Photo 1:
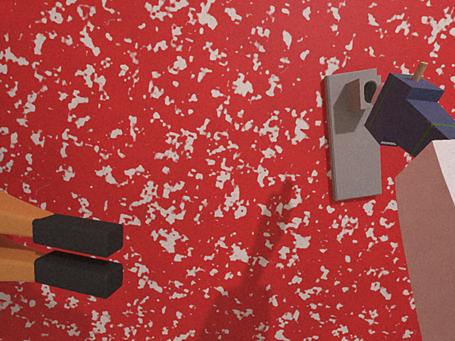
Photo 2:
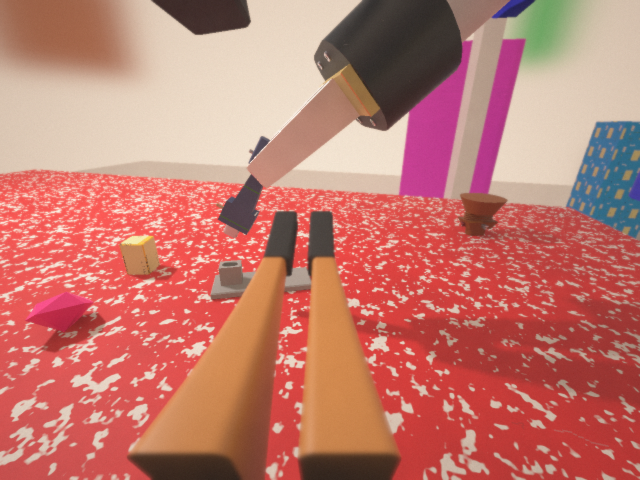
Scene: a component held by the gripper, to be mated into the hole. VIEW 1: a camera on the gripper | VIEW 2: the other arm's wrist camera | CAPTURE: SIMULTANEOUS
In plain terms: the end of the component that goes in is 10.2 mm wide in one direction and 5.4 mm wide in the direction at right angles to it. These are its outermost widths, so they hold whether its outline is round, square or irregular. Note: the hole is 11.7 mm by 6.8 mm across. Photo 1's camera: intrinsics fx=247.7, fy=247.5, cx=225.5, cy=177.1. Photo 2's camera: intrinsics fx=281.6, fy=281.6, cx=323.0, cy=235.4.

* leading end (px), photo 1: (380, 94)
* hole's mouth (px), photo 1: (370, 92)
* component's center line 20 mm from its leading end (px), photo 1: (403, 114)
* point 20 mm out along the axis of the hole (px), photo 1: (395, 84)
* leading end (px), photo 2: (229, 234)
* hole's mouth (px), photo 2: (230, 264)
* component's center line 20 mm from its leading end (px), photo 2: (241, 211)
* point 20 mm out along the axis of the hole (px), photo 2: (227, 241)
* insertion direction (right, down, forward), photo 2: [-0.02, 0.93, 0.38]
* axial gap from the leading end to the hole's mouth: 31.1 mm
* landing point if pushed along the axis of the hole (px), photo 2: (234, 272)
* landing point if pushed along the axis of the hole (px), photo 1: (344, 103)
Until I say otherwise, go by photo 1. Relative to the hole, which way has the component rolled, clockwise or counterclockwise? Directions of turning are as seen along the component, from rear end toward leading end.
clockwise
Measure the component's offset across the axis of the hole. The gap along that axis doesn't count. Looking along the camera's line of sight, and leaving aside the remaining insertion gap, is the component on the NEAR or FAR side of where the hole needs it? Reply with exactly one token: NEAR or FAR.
NEAR
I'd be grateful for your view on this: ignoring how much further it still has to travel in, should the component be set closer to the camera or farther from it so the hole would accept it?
farther
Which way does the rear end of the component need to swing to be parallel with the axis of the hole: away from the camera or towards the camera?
away
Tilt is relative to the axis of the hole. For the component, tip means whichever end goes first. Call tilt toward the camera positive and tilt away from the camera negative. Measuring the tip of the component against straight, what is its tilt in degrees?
-12°
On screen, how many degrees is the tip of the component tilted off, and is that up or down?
27°, up
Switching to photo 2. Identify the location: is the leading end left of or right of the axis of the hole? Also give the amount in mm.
2.2 mm right
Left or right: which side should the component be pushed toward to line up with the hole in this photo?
left
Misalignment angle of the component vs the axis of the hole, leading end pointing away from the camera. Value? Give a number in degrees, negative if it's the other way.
12
